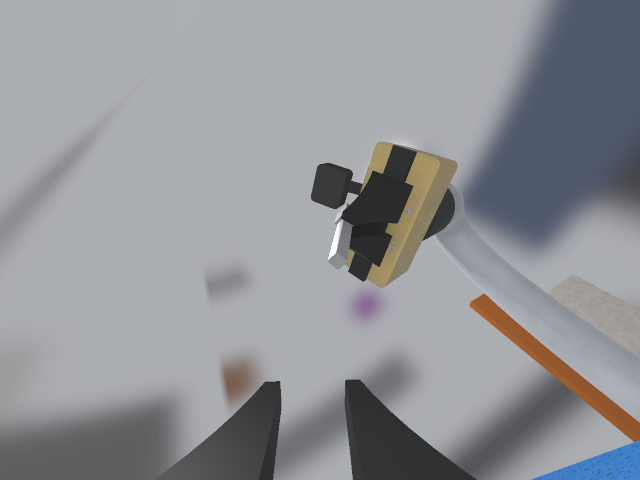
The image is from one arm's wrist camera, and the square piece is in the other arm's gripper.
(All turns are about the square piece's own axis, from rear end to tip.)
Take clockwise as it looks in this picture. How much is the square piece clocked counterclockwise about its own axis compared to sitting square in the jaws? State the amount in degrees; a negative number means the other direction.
-27
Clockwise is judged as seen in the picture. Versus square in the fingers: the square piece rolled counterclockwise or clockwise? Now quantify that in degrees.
27° clockwise
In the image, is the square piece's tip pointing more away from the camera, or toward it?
toward
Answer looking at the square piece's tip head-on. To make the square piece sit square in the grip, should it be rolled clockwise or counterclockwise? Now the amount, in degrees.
27° counterclockwise
